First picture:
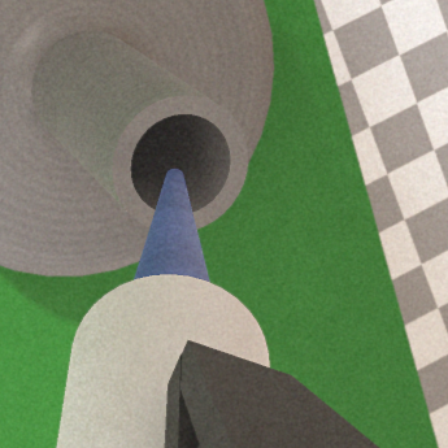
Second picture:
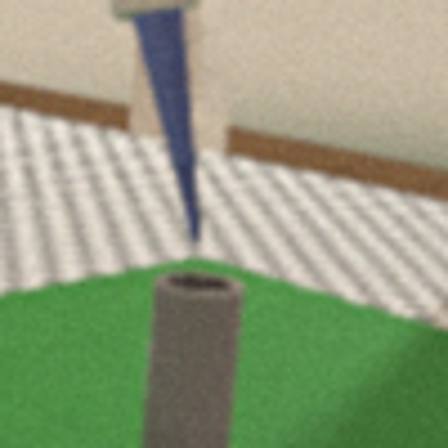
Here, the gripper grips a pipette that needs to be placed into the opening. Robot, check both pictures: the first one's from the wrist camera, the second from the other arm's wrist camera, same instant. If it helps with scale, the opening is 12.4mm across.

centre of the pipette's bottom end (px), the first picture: (174, 176)
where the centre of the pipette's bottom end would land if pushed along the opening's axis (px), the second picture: (194, 278)
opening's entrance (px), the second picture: (199, 283)
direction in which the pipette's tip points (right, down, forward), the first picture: [0.08, -0.37, 0.93]
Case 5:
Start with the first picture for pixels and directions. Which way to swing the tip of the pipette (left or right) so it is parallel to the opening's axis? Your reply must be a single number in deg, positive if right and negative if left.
-17.8
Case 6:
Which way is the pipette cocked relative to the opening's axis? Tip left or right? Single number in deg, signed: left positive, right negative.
-17.8
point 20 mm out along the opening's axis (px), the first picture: (237, 212)
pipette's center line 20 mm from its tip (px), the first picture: (172, 248)
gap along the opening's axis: 6.8 mm
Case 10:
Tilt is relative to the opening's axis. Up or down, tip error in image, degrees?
Up 6.2°
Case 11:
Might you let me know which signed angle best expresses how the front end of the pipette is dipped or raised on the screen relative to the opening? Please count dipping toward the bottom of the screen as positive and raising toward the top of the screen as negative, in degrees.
-6.2°
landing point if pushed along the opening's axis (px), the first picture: (157, 162)
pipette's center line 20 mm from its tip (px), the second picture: (179, 137)
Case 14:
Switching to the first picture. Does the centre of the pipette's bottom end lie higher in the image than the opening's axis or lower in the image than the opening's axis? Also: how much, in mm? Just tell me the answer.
0.5 mm higher
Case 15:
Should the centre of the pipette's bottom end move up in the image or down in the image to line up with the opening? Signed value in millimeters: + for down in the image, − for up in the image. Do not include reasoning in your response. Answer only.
+0.5
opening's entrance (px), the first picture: (180, 164)
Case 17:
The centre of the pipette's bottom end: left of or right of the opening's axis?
left
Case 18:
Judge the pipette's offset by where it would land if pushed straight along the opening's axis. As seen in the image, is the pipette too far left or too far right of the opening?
Too far left
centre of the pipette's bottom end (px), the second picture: (197, 243)
